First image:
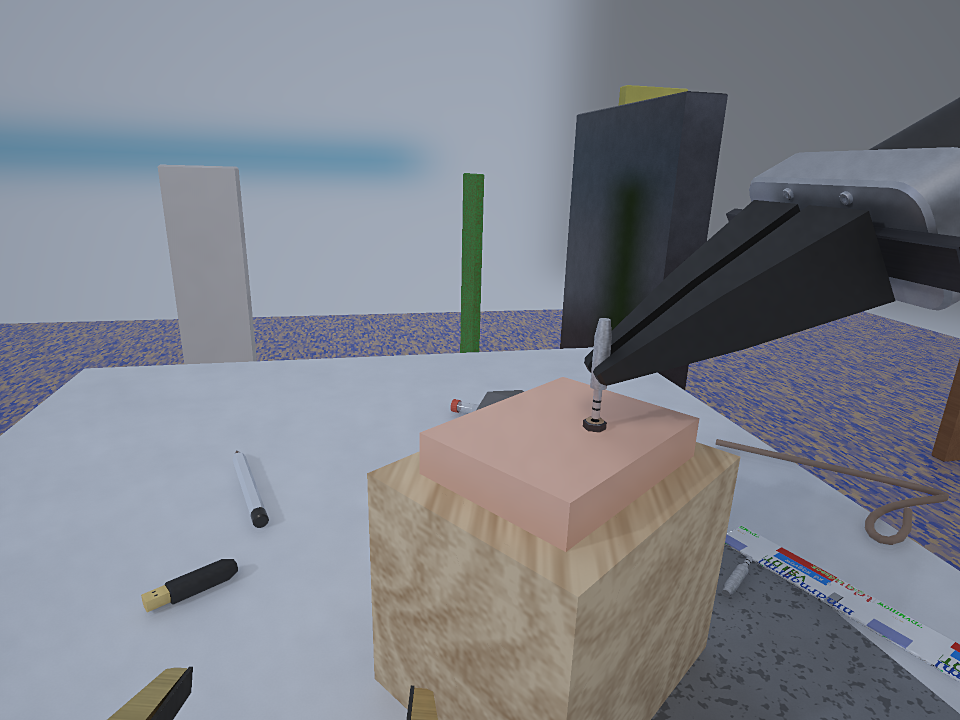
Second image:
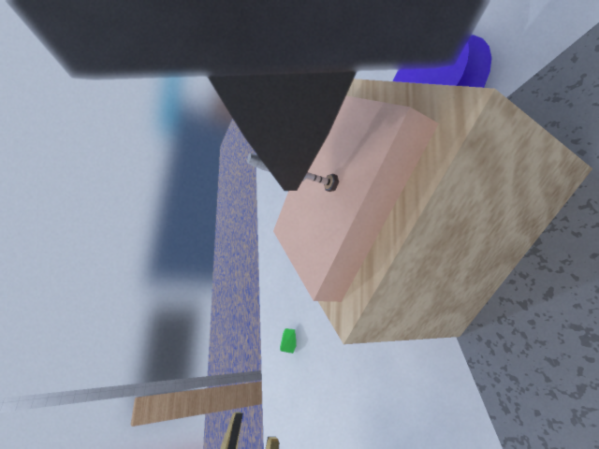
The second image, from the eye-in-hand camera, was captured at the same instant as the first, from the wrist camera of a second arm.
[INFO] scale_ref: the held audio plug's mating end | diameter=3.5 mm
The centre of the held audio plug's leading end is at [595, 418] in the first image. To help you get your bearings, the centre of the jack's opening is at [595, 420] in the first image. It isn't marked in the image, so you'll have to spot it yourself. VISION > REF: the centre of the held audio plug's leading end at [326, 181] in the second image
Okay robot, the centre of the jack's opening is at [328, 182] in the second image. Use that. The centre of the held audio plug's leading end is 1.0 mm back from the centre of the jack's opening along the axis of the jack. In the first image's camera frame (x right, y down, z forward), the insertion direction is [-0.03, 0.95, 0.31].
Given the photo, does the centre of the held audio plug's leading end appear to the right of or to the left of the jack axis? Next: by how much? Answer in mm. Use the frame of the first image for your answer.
0 mm
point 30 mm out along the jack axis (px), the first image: [601, 352]
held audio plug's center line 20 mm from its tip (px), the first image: [599, 373]
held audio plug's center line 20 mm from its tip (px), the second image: [293, 171]
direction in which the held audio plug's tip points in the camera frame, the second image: [0.86, 0.16, 0.49]
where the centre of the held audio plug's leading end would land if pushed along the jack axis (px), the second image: [328, 181]
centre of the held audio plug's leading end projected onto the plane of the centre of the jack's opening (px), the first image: [595, 420]
